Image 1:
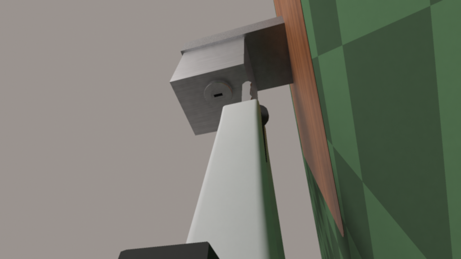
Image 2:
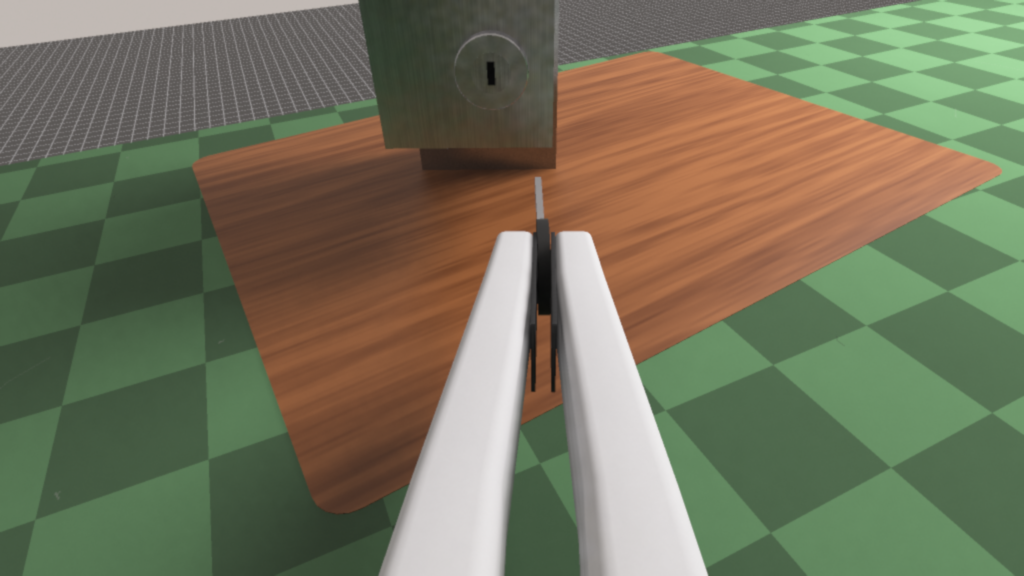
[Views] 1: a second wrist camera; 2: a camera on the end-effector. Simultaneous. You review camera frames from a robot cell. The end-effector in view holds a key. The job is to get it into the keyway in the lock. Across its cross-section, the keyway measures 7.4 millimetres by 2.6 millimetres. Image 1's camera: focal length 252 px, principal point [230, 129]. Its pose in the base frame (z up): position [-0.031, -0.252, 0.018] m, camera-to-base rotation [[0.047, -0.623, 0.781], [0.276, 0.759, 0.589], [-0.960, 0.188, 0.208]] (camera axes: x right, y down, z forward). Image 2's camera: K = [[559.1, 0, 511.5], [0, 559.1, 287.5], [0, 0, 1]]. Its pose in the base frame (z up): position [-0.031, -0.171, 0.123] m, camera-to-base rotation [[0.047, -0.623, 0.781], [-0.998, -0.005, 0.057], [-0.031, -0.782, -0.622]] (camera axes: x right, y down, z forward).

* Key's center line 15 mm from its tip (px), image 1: [247, 92]
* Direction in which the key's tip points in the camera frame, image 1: [0.06, -0.59, 0.80]
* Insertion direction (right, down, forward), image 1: [0.05, -0.62, 0.78]
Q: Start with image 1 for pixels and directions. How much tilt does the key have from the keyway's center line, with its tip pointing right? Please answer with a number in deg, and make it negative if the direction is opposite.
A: 1
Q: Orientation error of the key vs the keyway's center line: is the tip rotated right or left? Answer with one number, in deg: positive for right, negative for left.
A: 1
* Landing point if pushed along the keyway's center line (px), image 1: [247, 70]
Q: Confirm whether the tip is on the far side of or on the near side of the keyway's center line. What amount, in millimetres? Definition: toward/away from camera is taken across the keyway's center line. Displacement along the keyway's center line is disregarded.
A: 24 mm to the near side
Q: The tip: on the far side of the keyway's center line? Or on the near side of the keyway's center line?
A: Near side
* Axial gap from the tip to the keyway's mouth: 19 mm
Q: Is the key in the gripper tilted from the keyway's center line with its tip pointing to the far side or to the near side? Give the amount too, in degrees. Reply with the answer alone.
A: 2 degrees to the far side
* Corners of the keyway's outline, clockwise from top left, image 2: [486, 61], [494, 61], [495, 85], [487, 85]
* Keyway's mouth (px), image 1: [218, 95]
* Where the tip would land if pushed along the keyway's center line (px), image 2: [538, 156]
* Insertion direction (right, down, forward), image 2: [0.05, -0.62, 0.78]
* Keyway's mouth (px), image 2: [491, 73]
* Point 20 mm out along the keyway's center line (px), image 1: [216, 108]
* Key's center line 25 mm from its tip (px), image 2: [540, 223]
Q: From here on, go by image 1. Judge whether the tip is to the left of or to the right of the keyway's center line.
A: Right
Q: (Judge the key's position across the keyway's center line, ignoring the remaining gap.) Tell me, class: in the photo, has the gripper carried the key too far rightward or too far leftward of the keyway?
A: It has carried it too far rightward.
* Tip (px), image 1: [247, 82]
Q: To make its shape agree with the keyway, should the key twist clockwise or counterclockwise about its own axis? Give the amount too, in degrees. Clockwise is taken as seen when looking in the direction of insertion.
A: 0 degrees
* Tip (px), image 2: [537, 182]
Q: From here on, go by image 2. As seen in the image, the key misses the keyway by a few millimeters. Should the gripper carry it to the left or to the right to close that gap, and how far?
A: To the left, 18 mm
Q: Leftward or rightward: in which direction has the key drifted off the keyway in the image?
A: Rightward
